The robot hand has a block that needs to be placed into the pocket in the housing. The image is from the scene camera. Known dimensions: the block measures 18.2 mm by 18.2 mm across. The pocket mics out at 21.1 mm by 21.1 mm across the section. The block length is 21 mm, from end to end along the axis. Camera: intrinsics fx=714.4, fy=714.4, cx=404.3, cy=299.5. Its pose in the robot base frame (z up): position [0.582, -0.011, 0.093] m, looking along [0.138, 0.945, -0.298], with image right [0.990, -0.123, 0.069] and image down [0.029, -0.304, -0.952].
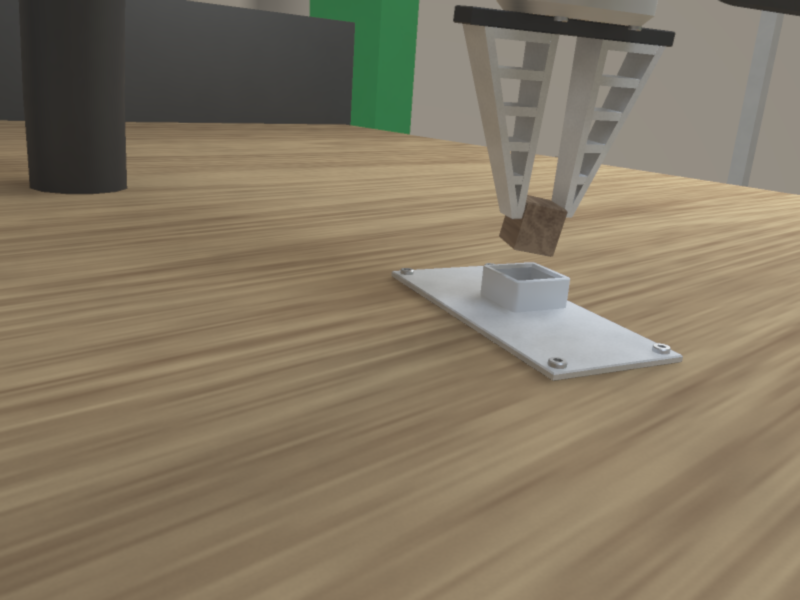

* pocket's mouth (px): [526, 271]
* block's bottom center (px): [525, 247]
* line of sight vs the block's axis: 78°
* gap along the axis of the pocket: 10.8 mm
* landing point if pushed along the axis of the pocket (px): [522, 271]
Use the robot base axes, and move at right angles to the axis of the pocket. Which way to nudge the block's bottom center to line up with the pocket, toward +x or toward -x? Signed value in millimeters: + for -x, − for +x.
-1.9
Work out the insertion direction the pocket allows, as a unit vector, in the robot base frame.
[0.00, 0.00, -1.00]
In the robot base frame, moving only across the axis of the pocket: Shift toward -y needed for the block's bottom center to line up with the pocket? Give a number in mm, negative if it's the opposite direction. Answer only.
-0.3
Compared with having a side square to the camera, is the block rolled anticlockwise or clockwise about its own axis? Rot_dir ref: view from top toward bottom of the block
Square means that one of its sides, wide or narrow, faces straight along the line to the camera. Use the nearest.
anticlockwise
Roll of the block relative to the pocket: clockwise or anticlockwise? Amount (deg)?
12° clockwise
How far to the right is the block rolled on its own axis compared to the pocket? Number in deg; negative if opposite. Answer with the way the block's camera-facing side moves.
-12
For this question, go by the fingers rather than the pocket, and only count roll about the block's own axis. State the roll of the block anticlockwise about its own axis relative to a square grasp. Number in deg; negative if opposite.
-13
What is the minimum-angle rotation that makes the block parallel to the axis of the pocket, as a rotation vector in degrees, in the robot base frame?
[-3, -10, 0]
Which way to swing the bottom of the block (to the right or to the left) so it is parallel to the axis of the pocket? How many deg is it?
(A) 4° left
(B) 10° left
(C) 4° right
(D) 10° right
D
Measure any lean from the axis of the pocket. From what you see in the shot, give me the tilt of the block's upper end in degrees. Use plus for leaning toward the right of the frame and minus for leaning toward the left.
10°
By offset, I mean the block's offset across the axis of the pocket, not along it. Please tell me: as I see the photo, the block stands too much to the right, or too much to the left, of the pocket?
Too much to the left
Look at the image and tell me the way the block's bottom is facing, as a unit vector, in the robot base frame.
[-0.17, 0.05, -0.98]
